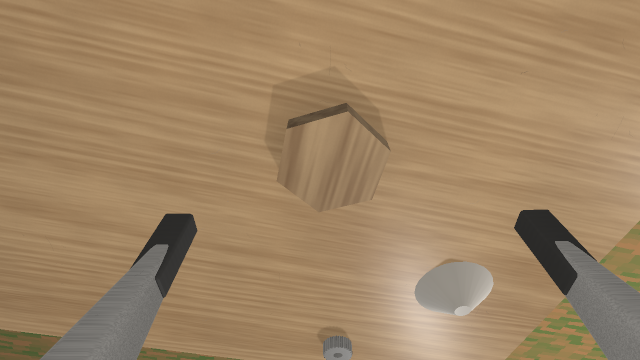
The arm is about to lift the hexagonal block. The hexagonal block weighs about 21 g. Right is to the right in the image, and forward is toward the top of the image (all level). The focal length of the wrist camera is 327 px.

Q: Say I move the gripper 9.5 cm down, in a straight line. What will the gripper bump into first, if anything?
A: The table

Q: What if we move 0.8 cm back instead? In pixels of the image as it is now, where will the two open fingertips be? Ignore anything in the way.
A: (200, 238) and (509, 236)

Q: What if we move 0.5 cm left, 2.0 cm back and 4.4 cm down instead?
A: (224, 195) and (448, 192)

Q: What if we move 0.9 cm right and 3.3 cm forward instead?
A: (203, 134) and (585, 129)
